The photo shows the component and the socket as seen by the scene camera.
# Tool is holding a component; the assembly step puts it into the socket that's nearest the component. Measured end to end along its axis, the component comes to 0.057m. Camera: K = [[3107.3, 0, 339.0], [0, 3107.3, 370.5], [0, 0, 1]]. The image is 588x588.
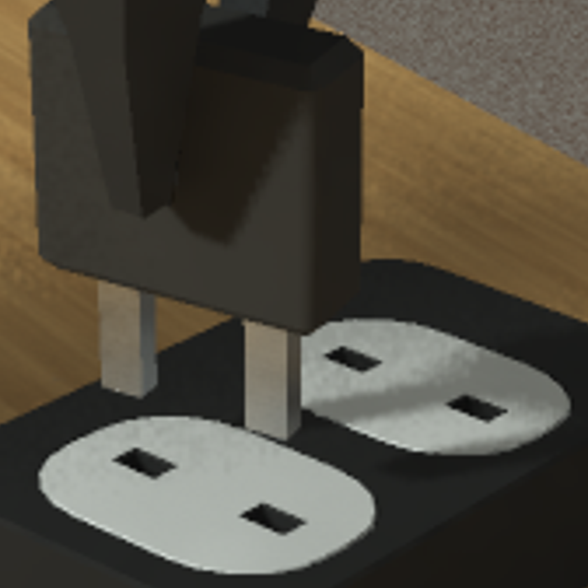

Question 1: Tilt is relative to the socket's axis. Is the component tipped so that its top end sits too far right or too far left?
left

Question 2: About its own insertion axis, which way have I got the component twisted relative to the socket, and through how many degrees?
Counterclockwise, through 10 degrees.

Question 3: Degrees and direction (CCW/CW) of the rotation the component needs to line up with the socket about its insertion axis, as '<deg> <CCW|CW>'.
10 CW

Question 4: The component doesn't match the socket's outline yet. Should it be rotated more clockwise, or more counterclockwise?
It should be rotated more clockwise.

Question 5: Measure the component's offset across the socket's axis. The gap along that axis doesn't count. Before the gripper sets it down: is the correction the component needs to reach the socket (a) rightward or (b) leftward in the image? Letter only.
a

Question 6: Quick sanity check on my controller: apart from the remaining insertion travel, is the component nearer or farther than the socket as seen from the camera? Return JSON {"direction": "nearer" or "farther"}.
{"direction": "farther"}

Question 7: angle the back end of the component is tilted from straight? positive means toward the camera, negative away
+6°

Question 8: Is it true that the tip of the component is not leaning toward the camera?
Yes
